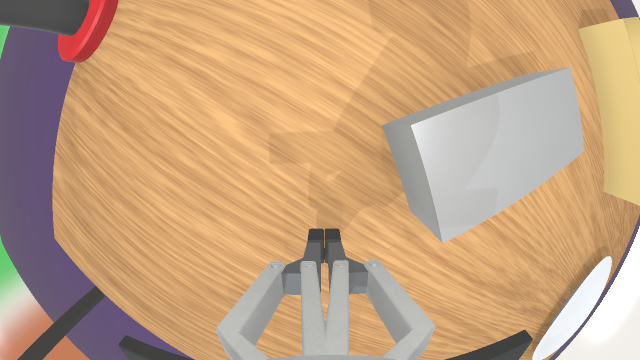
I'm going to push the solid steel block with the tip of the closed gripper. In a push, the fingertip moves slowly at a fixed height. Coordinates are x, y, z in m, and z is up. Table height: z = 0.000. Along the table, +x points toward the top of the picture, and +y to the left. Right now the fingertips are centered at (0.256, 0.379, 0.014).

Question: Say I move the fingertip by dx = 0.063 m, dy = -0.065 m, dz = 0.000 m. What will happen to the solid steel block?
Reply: It slides, and turns clockwise by about 10° (seen from above).

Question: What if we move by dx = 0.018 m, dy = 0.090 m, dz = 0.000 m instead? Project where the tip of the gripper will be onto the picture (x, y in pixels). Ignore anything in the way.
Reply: (188, 208)

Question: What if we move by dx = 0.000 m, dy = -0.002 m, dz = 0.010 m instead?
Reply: (327, 246)

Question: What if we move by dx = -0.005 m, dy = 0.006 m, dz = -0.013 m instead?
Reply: (315, 237)
